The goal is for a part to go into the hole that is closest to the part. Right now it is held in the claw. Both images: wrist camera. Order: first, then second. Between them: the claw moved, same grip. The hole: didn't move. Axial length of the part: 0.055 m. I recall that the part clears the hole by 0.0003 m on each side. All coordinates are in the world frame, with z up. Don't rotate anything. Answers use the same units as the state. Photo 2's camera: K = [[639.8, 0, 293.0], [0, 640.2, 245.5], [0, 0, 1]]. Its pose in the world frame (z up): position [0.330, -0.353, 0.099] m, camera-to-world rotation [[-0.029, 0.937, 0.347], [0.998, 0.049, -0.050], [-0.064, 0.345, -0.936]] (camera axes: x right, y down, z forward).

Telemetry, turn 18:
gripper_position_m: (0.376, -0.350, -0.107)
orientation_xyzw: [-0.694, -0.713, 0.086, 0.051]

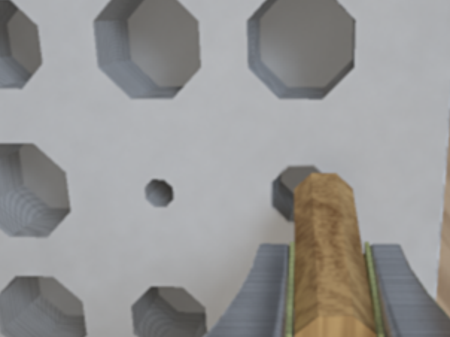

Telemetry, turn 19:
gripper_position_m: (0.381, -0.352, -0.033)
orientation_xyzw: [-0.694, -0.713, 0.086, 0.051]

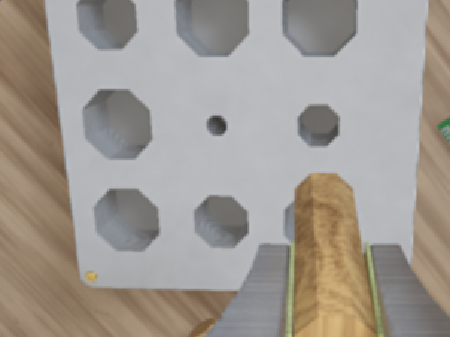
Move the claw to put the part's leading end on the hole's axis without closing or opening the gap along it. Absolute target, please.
(0.376, -0.356, -0.033)
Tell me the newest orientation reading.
[-0.694, -0.713, 0.086, 0.051]
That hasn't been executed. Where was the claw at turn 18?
(0.376, -0.350, -0.107)
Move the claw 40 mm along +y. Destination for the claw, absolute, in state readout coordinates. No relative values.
(0.381, -0.312, -0.033)
